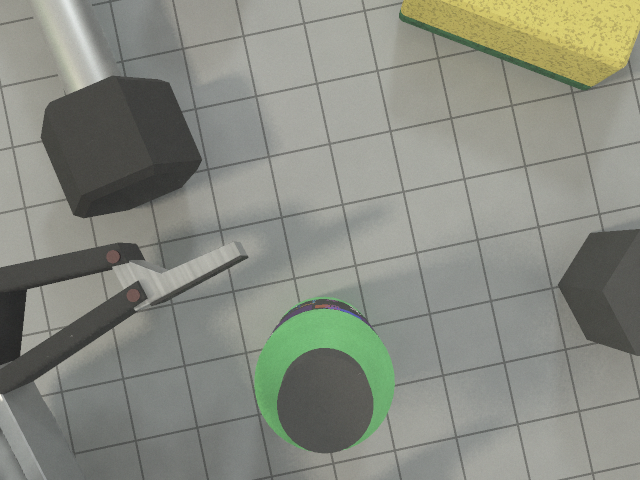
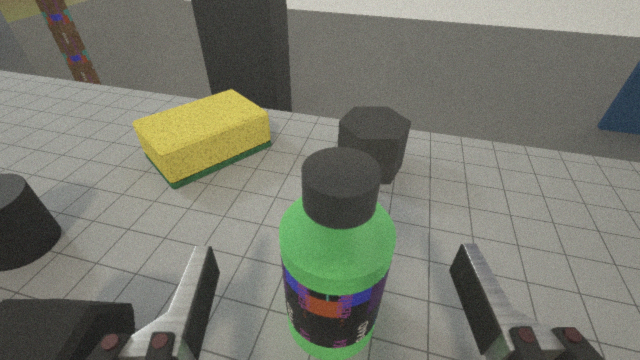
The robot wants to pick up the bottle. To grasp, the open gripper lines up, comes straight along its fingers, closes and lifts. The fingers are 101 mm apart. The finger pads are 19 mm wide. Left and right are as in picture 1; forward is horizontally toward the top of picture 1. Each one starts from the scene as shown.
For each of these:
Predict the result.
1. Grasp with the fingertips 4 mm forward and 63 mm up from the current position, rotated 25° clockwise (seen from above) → The fingers miss it, and close on air.
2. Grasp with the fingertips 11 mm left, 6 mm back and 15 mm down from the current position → It slips out as the fingers close.
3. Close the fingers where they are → It's held firmly, and lifts cleanly.
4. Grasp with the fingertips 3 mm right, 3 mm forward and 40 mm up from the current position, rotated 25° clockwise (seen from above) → It's held firmly, and lifts cleanly.
